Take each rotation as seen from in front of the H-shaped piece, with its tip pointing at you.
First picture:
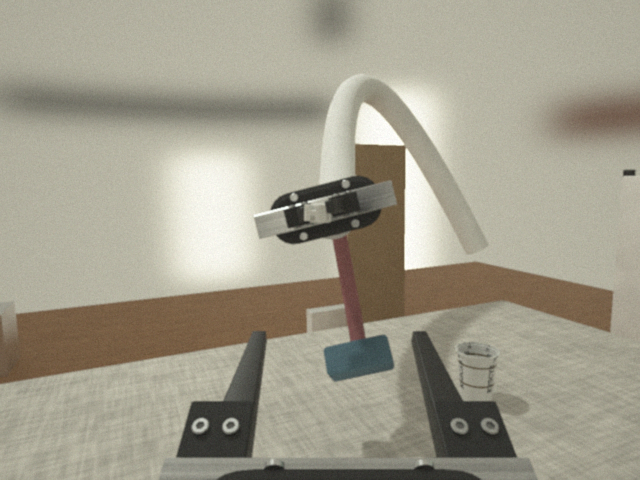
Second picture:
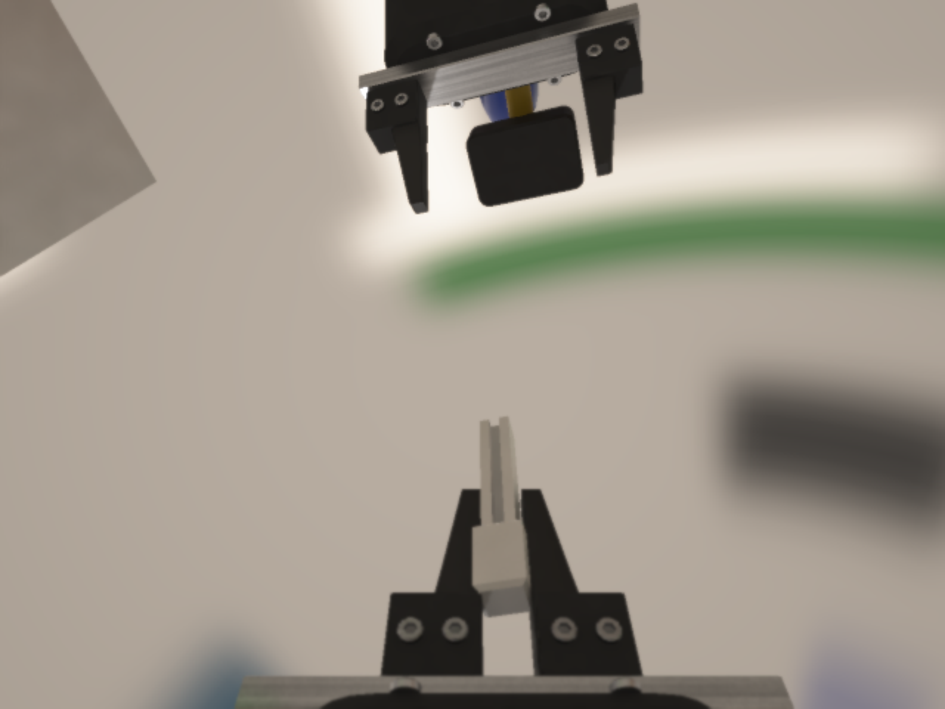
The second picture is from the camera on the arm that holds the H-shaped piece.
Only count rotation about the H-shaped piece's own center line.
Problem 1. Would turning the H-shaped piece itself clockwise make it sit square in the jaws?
No
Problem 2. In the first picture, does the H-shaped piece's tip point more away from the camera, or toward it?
Toward
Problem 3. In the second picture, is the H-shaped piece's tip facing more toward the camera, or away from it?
Away
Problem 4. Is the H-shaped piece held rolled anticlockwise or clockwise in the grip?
Clockwise
